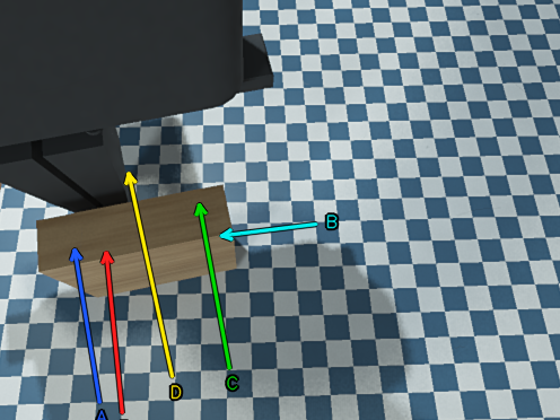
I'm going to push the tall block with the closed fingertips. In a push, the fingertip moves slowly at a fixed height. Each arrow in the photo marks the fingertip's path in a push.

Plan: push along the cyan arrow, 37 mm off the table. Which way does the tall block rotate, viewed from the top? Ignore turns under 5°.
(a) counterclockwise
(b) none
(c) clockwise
b
